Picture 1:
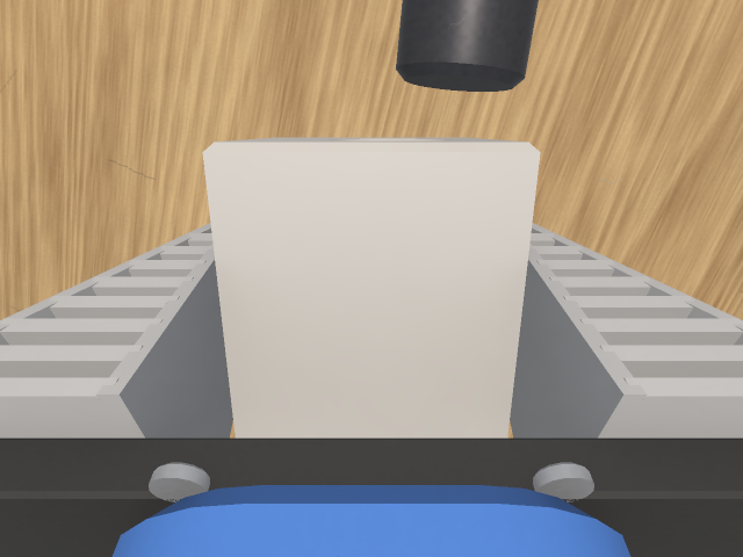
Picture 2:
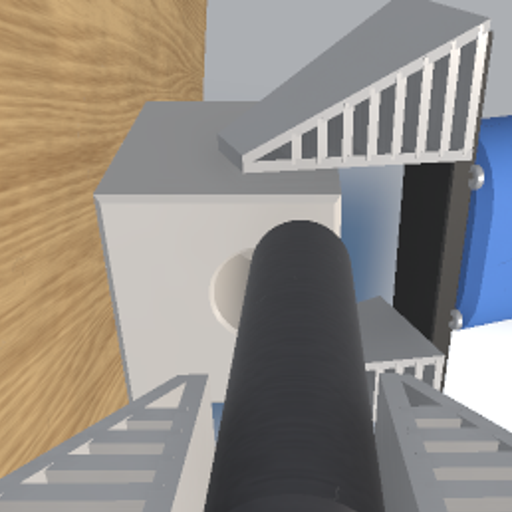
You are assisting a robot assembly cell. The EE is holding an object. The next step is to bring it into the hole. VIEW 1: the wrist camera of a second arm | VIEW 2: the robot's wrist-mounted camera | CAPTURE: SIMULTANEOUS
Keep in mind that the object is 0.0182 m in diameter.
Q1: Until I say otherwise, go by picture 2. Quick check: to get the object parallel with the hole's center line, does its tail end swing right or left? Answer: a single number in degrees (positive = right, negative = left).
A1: +1

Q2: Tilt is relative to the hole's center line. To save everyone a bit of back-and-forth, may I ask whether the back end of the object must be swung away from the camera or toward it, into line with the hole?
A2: Away

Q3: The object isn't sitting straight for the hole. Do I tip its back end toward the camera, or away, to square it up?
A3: Away

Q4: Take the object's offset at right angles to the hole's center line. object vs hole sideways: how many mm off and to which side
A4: 7.5 mm, right

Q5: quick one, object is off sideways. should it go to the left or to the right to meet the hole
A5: to the left

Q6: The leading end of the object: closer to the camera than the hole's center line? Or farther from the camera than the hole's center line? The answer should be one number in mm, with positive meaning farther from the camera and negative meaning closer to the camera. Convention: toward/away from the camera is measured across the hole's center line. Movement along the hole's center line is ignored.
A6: -9.6

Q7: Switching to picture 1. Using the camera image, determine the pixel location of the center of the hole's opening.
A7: (390, 139)

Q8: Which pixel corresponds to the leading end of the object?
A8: (457, 84)

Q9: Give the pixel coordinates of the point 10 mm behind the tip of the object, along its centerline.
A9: (468, 5)

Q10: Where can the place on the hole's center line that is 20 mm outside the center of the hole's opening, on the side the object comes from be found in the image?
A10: (391, 2)

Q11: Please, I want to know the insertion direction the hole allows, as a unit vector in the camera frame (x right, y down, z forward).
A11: [0.00, 0.95, 0.31]

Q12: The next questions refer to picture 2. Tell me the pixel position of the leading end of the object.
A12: (301, 268)

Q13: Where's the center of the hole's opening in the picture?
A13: (260, 296)

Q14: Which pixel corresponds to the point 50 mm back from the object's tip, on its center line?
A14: (297, 401)

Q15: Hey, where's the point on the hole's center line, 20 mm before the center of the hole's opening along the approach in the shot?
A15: (257, 347)

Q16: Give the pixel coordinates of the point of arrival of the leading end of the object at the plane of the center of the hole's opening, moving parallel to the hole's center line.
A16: (300, 251)

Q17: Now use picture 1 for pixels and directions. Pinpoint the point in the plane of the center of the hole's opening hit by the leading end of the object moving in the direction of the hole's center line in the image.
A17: (454, 140)

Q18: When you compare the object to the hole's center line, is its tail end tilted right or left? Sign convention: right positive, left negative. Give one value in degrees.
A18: +5
